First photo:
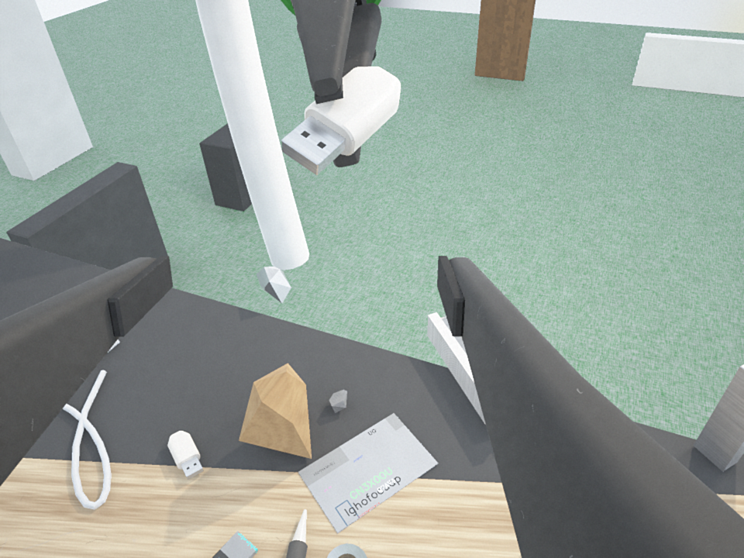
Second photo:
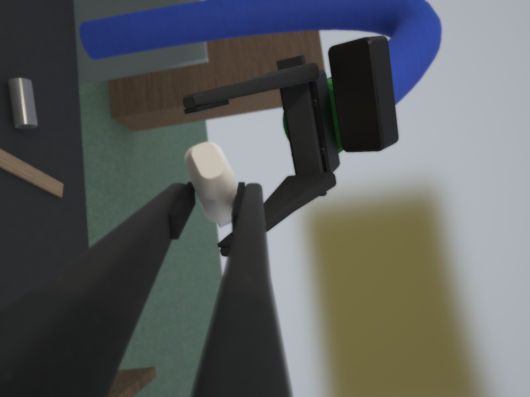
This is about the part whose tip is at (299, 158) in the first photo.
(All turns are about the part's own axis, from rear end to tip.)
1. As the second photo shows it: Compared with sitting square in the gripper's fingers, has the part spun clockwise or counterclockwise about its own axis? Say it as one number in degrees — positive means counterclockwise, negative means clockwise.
26
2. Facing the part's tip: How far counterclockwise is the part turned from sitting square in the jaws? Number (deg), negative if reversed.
-26
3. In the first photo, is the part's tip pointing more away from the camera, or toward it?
toward
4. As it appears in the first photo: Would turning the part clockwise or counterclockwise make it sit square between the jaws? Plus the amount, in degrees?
26° counterclockwise
